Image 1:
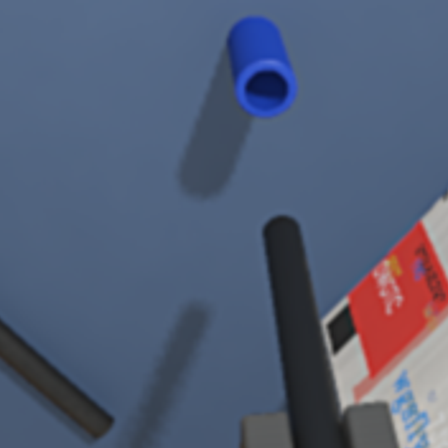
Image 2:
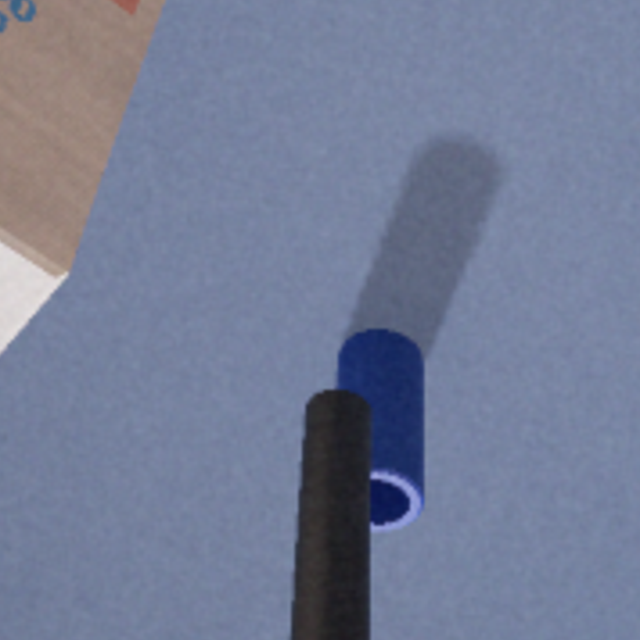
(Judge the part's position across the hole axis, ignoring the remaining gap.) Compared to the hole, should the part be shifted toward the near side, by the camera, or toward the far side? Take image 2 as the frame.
Toward the far side, 21.8 mm.

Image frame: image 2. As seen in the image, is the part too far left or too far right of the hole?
Too far left

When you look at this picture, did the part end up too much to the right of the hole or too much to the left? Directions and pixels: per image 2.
left
